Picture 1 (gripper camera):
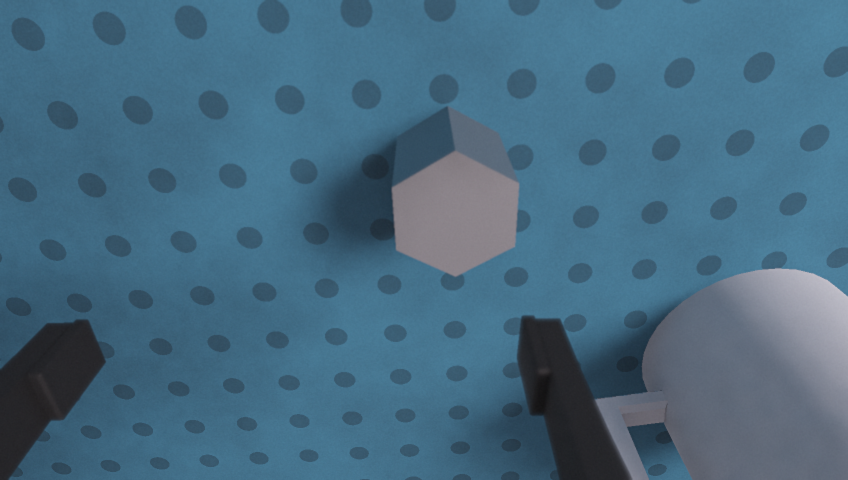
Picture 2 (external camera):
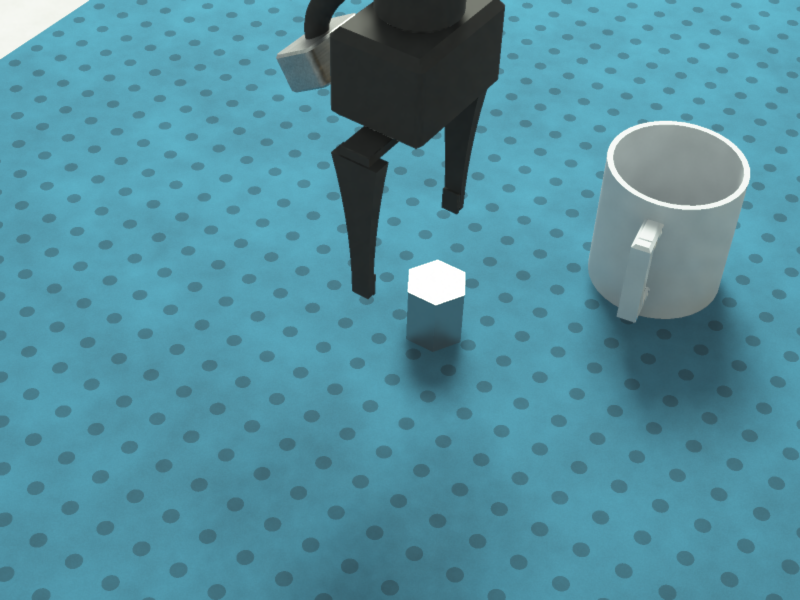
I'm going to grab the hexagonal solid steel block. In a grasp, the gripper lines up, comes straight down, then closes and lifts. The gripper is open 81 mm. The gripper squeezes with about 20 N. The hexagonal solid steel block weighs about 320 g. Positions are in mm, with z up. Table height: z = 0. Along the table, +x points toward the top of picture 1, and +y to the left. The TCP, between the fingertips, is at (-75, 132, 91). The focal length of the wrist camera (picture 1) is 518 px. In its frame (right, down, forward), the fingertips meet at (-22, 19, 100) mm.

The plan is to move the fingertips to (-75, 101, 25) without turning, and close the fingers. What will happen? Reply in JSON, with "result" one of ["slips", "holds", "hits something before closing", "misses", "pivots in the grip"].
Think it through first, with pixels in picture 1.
Open fingertips: (319, 194) and (585, 192)
Their height above the table: 25 mm
Way in: clear.
The fingers overlap it by 16 mm from their tips.
Width at the pads: 33 mm
Once gripped, the pads press on it head-on.
Weight: about 320 g
Center of mass: (451, 186), 0 mm horizontally from the middle of where it's gripped
The pads can hold that.
Answer: {"result": "holds"}

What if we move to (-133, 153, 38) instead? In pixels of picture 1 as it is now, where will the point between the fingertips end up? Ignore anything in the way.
(294, 366)

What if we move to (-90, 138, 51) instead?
(321, 282)

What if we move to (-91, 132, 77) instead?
(327, 350)

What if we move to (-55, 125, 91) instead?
(337, 251)

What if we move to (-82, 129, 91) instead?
(328, 364)

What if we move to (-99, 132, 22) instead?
(354, 254)

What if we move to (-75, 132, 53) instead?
(336, 238)

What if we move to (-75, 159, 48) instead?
(238, 230)
